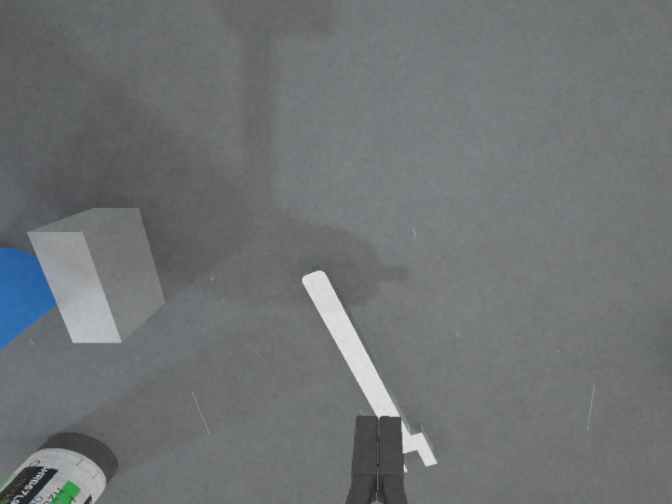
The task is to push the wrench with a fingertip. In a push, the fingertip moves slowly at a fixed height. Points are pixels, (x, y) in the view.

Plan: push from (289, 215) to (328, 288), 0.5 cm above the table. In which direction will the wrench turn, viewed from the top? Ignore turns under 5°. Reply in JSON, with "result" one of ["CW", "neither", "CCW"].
{"result": "neither"}
